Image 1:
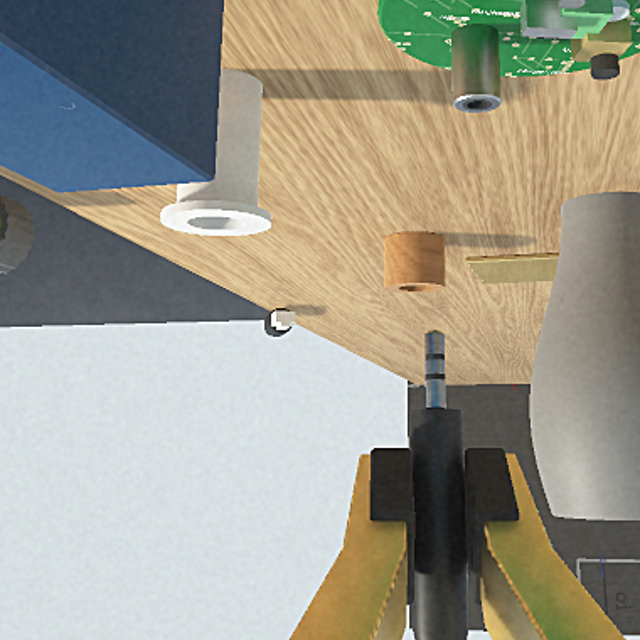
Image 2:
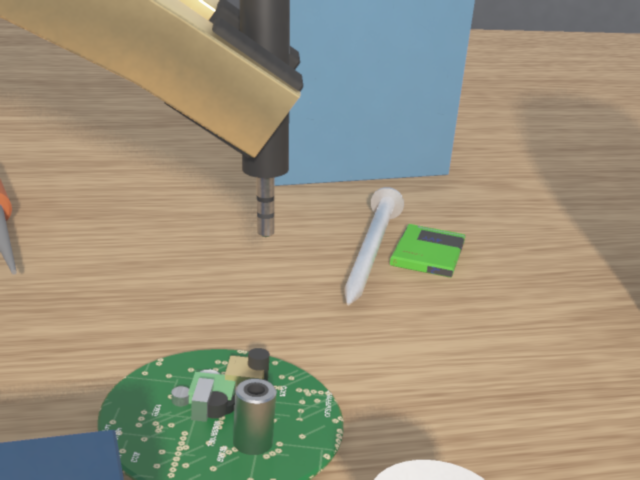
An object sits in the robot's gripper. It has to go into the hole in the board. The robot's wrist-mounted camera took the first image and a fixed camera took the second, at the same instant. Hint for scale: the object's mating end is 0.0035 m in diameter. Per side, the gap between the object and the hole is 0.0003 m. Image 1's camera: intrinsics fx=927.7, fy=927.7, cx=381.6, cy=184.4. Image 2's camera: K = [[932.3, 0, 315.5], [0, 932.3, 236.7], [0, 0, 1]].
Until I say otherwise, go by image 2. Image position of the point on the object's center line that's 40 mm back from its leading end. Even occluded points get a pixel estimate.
[264, 35]
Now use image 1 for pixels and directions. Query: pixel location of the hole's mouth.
[477, 104]
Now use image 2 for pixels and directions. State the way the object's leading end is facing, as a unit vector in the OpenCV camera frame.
[-0.02, 0.90, 0.43]
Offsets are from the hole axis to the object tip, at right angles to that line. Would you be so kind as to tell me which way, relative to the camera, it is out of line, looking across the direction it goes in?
Toward the camera
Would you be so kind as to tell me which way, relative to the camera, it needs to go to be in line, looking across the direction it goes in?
Away from the camera
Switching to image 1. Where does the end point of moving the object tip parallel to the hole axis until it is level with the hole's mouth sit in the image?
[430, 104]
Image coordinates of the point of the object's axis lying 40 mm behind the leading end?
[439, 571]
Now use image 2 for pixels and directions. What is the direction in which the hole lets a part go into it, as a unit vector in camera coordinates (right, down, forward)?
[-0.08, 0.90, 0.43]
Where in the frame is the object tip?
[265, 234]
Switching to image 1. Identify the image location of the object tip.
[434, 331]
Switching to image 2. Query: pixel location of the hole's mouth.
[256, 389]
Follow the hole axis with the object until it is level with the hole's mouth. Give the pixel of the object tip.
[254, 413]
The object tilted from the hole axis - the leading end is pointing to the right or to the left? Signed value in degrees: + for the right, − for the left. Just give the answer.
3
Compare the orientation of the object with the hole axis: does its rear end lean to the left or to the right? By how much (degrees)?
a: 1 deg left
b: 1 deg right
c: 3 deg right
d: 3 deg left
d
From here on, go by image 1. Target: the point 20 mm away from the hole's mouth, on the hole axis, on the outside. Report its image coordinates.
[480, 204]
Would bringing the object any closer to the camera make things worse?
Yes
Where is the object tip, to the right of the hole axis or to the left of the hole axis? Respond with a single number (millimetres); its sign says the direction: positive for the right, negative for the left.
-9.0
